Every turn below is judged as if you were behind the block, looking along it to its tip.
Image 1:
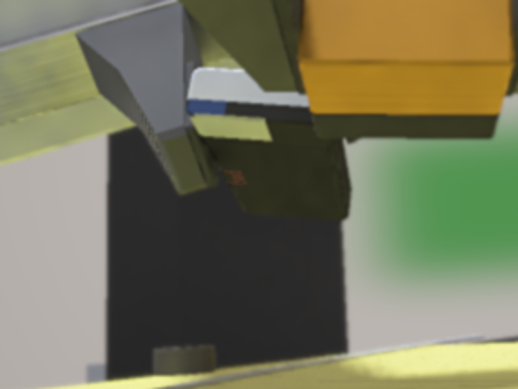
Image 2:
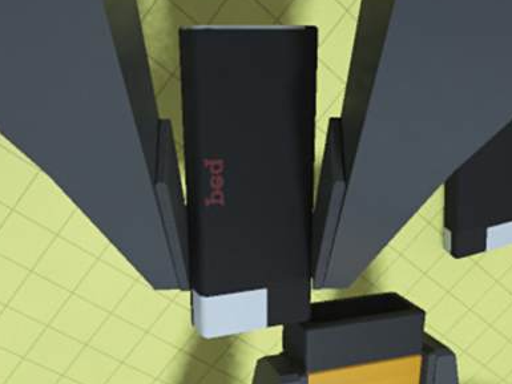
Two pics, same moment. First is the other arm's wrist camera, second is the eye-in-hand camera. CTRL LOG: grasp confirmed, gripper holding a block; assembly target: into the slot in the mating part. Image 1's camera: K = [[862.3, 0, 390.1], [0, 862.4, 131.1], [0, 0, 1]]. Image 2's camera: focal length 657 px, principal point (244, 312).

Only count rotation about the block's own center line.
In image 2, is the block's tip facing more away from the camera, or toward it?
Away
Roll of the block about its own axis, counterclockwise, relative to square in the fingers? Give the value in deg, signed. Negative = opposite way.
23
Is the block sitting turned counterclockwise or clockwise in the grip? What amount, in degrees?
23° counterclockwise
